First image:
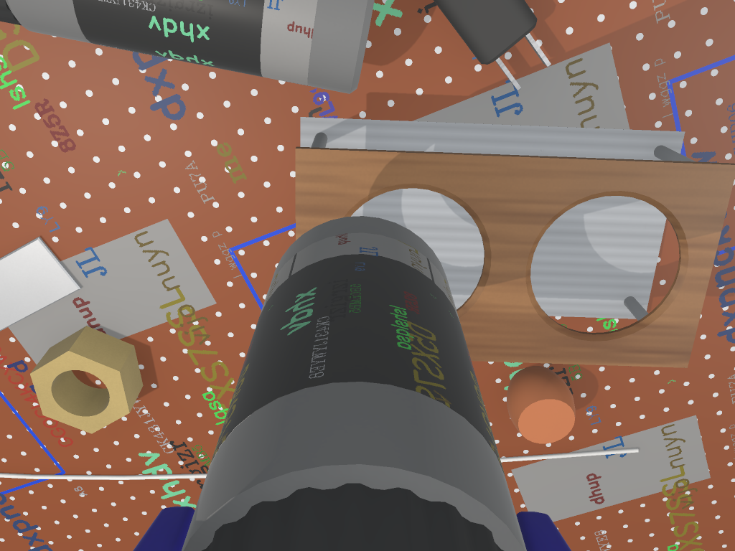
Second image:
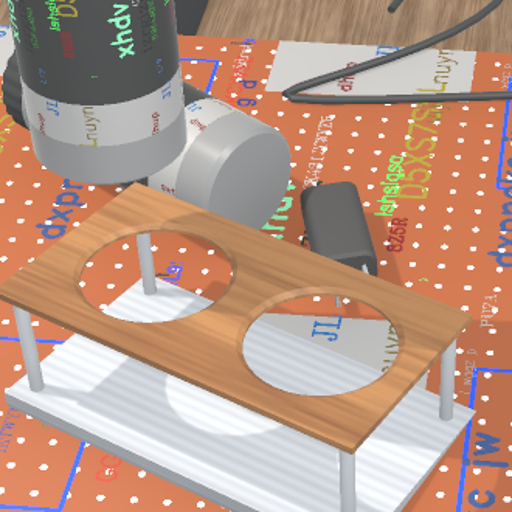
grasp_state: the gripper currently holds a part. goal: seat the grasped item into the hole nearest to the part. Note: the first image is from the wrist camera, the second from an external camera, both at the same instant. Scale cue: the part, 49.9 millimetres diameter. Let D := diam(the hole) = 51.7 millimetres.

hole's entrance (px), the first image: [409, 262]
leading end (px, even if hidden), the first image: [359, 298]
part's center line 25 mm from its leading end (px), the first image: [359, 340]
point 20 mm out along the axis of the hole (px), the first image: [413, 285]
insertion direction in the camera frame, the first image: [0.00, -0.38, 0.93]
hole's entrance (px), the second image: [155, 271]
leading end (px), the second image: [111, 144]
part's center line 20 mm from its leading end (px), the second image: [104, 92]
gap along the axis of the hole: 42.9 mm
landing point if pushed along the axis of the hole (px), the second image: [126, 247]
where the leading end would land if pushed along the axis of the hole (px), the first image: [360, 247]

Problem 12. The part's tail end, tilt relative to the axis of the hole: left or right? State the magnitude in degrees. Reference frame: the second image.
0 degrees

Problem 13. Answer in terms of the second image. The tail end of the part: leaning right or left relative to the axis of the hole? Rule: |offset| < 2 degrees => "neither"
neither

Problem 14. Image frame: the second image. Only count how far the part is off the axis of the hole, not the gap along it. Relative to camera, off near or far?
Far

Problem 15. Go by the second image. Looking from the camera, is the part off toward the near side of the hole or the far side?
Far side

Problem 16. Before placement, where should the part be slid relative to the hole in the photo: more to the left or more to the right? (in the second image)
It should be slid more to the right.

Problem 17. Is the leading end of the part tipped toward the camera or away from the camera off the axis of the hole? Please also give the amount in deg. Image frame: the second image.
0 degrees

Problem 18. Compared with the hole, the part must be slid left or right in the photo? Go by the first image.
Right

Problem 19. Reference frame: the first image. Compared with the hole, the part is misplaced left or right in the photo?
Left
